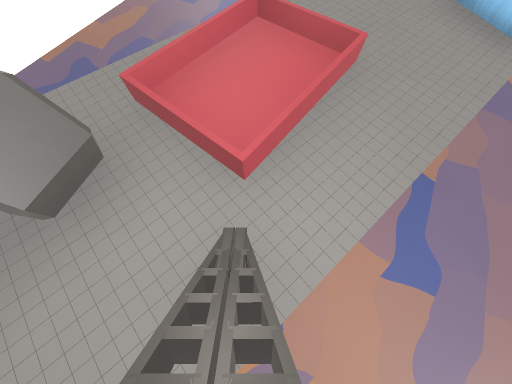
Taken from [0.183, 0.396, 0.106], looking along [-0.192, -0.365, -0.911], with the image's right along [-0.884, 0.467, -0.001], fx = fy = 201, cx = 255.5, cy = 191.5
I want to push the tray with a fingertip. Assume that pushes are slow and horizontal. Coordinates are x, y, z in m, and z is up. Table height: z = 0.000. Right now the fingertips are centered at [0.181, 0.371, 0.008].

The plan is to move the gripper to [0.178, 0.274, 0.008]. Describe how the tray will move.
It slides, and turns clockwise by about 15° (seen from above).

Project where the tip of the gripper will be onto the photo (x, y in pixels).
[177, 102]

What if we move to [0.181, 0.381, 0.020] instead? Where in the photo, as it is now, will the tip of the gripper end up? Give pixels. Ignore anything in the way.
[242, 246]
